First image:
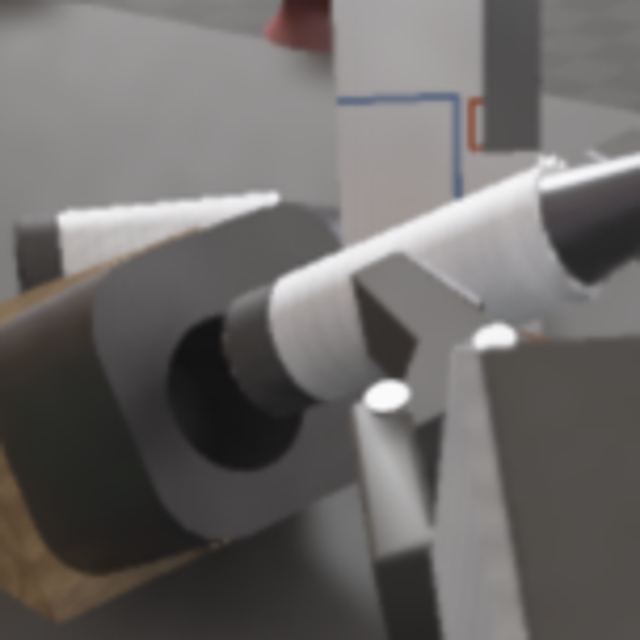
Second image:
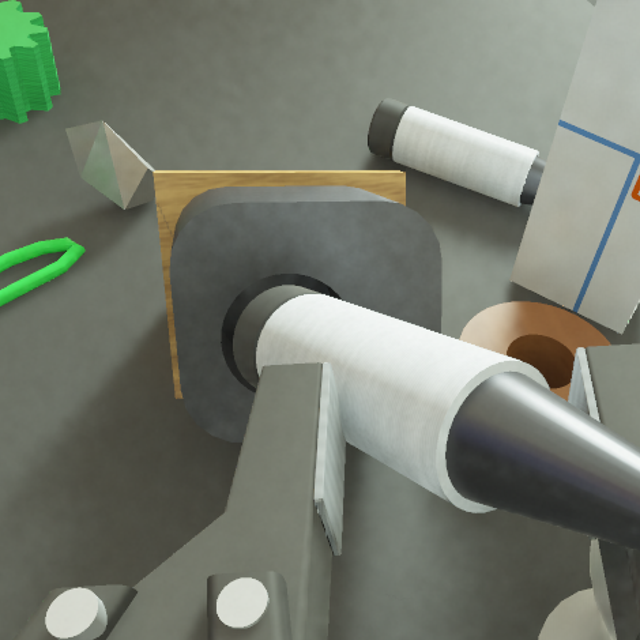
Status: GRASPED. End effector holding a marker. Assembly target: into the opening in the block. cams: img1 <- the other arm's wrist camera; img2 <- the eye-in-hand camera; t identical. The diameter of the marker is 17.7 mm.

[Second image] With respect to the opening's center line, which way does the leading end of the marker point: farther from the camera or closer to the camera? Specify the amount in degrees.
closer, 8°

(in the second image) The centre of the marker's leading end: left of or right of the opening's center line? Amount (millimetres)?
left, 1.0 mm

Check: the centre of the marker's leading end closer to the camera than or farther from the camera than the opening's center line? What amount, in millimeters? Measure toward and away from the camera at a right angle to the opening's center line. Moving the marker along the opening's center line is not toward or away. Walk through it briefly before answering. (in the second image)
The second image: leading end at [282, 338], opening at [289, 338]
The first image: leading end at [260, 358], opening at [236, 392]
Let g be the gap along the axis, d the offset away from the second image's camera, and s the offset to the right in the second image
s ≈ -1.0 mm
In the second image it looks -0.4 mm out along the axis: 0.28 g + 0.96 d + 0.01 s = -0.4
In the first image it looks 4.8 mm out along the axis: 0.56 g + 0.31 d + 0.77 s = 4.8
Solving: g = 12.1 mm, d = -3.9 mm
Answer: closer, 3.9 mm

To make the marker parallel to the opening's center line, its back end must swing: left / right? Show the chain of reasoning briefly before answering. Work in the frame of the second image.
Leading end at [282, 338]
50 mm back along its center line: [493, 435]
If it were straight, that would be at [335, 465]
The difference has a component of 160.9 px right
At about 9.4 px/mm, that's 160.9 / 9.4 = 17.1 mm
Its back end leans asin(17.1 / 50) = 20° that way, so its leading end points left
Answer: left
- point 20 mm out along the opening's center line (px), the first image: [313, 362]
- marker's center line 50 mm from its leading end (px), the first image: [566, 232]
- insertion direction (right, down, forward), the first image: [-0.50, 0.20, 0.84]
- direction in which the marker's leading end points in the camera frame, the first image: [-0.75, 0.31, 0.59]
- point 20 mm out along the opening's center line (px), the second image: [304, 371]
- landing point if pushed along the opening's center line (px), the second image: [275, 321]
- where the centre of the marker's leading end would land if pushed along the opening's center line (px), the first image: [215, 376]
